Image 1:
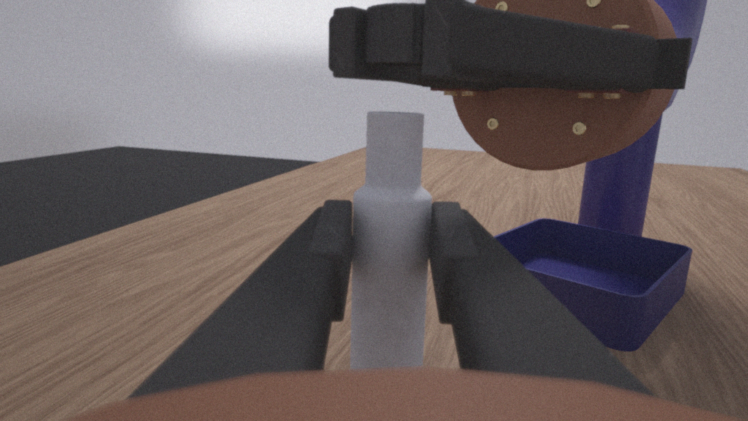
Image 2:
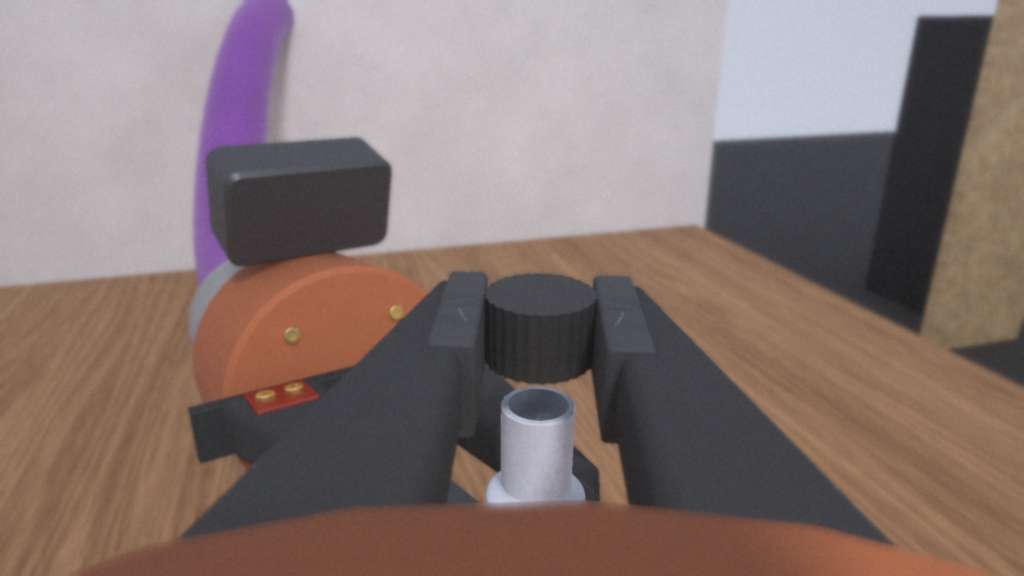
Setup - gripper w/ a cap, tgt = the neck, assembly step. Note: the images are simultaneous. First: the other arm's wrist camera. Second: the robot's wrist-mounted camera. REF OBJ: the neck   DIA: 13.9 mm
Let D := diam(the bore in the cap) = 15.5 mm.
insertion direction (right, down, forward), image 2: [-0.01, 0.92, 0.39]
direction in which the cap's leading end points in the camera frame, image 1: [-0.03, 0.97, 0.23]
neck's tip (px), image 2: [538, 404]
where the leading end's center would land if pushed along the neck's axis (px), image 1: [403, 112]
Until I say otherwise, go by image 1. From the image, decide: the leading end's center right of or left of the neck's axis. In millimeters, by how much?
right, 1.8 mm
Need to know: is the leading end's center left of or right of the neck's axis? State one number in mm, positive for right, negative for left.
1.8
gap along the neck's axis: 11.3 mm
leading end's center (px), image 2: [539, 357]
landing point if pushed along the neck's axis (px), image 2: [537, 412]
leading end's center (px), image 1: [405, 64]
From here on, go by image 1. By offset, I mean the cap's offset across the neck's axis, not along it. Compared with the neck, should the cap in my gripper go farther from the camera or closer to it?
It should go closer to the camera.
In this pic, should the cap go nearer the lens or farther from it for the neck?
Nearer
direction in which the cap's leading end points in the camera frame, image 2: [-0.01, 0.92, 0.39]
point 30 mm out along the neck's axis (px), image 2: [543, 252]
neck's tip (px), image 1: [395, 112]
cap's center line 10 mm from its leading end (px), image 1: [406, 20]
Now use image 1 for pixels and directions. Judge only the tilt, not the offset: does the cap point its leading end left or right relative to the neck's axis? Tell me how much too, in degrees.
left, 0.2°
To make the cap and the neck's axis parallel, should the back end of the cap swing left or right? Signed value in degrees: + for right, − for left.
-0.2
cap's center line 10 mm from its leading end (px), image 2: [540, 305]
